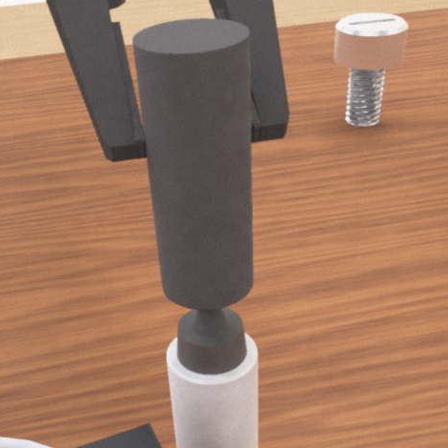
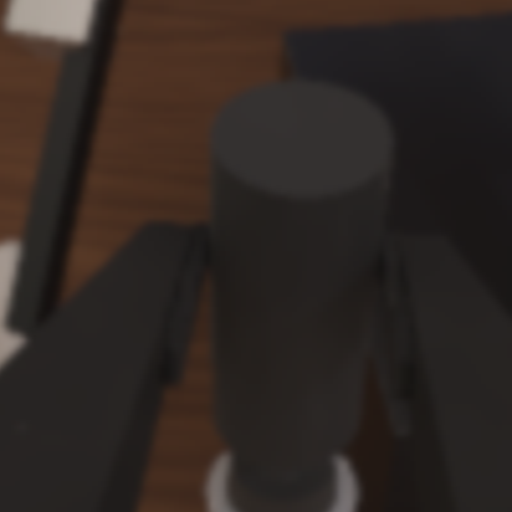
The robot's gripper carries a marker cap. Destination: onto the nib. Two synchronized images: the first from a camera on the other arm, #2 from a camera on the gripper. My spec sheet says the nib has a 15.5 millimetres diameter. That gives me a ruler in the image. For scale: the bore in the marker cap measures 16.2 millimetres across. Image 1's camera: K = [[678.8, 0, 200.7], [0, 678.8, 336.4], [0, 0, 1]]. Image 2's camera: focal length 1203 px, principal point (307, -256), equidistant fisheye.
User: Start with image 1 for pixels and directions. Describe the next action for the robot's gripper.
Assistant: It's lined up and straight, so push it straight on.
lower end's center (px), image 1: (207, 283)
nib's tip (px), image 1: (209, 307)
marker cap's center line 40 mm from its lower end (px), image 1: (194, 84)
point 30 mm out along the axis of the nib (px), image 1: (201, 174)
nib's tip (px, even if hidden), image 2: (284, 439)
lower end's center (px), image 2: (285, 413)
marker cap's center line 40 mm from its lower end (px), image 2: (298, 190)
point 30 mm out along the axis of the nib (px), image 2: (290, 291)
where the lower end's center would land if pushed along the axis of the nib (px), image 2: (284, 439)
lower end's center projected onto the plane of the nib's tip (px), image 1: (209, 307)
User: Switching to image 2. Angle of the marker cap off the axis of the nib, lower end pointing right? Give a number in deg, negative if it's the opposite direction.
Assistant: -0.5
